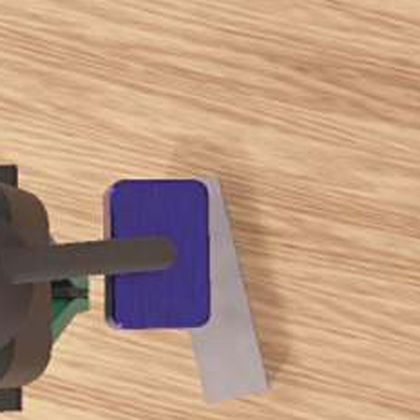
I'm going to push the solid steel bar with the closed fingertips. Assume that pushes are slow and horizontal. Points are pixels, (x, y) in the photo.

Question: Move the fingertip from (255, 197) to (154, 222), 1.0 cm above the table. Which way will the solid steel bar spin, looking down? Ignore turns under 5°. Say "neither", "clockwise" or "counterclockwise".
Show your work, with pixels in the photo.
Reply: In the photo, it goes mostly left.
The center of mass is at (212, 289).
The push's line passes above the center of mass.
Pushing left, above the center of mass, turns it counterclockwise.
Answer: counterclockwise
